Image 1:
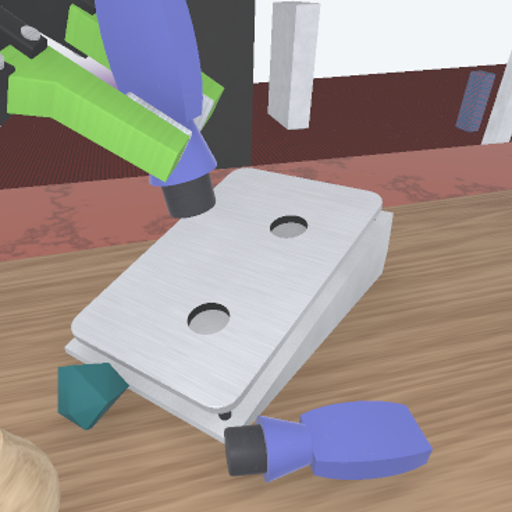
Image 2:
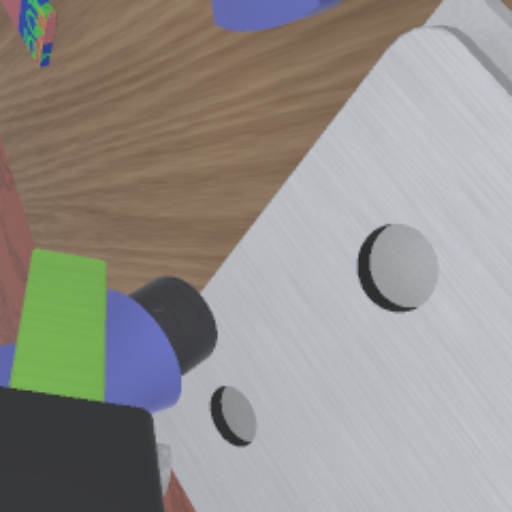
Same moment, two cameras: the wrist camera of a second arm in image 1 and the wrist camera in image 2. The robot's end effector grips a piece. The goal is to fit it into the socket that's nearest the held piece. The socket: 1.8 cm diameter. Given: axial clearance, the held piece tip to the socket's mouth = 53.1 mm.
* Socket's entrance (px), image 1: (208, 318)
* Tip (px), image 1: (192, 208)
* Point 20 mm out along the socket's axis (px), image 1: (199, 282)
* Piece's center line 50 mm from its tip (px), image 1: (144, 27)
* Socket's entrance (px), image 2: (395, 268)
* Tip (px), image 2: (183, 317)
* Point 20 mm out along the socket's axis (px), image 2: (330, 289)
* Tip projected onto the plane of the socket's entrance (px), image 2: (380, 256)
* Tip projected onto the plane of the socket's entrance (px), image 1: (217, 319)

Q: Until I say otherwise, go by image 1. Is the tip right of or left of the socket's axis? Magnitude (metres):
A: Right, 0.0037 m

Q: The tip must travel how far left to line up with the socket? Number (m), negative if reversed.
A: +0.0037

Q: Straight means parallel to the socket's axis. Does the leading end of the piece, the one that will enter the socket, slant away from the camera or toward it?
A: toward

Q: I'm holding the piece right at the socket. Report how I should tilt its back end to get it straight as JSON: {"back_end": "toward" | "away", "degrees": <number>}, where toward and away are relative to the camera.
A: {"back_end": "toward", "degrees": 14}

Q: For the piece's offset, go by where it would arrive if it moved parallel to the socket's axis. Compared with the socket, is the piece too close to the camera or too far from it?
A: Too close

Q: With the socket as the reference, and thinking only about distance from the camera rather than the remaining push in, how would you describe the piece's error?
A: Closer to the camera than the target

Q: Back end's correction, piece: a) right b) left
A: a

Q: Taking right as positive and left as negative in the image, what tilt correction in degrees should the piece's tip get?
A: -2°
